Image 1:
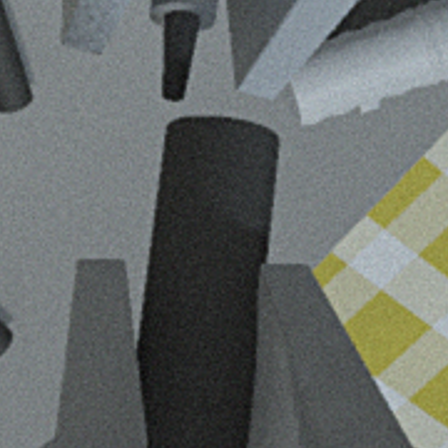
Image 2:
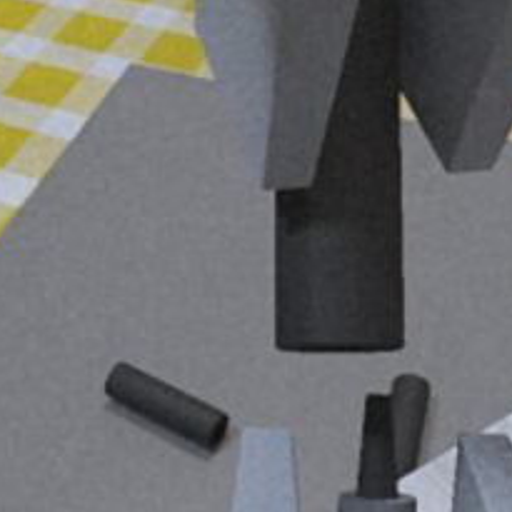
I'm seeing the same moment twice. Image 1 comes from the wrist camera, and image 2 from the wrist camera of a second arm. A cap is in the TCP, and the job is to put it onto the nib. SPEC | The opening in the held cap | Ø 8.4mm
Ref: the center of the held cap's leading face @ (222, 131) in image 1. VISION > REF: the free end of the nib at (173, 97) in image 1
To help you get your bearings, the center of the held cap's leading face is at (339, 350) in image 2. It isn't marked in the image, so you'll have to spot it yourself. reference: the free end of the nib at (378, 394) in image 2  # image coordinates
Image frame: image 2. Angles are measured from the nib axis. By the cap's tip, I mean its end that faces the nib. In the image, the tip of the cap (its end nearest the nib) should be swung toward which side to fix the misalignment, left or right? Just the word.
left
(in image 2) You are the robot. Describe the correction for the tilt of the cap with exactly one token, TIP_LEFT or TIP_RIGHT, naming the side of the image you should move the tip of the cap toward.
TIP_LEFT
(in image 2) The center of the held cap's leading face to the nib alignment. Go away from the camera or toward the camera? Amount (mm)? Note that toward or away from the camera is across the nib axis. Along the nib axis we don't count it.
Away, 4.5 mm
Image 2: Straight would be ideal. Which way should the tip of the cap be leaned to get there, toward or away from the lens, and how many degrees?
Away from the lens, 5°
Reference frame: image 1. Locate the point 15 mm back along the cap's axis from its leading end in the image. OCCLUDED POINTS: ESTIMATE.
(203, 291)
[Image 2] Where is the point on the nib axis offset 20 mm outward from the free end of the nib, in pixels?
(382, 159)
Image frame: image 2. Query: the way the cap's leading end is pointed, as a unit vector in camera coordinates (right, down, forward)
[0.00, 0.99, -0.13]
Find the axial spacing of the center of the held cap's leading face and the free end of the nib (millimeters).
3.9 mm
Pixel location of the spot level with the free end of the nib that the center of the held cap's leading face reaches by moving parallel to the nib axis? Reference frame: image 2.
(338, 397)
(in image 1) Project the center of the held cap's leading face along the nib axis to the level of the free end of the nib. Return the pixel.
(226, 93)
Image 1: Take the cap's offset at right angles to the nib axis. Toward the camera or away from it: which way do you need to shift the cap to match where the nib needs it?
Away
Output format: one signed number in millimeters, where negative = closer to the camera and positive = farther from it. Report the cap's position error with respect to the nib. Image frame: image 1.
-2.5
